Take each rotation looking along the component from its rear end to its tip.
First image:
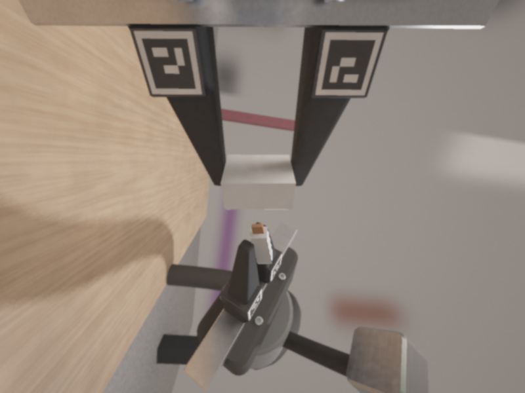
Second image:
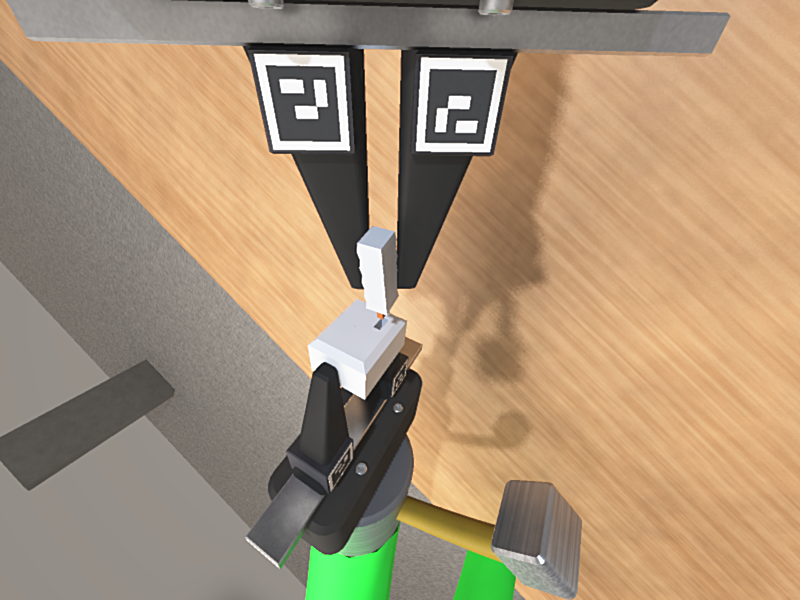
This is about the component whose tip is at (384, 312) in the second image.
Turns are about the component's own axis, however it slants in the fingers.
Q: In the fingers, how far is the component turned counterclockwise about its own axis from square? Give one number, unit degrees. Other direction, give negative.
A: -27
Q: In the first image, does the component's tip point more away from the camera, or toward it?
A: Toward
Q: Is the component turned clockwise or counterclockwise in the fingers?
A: Clockwise
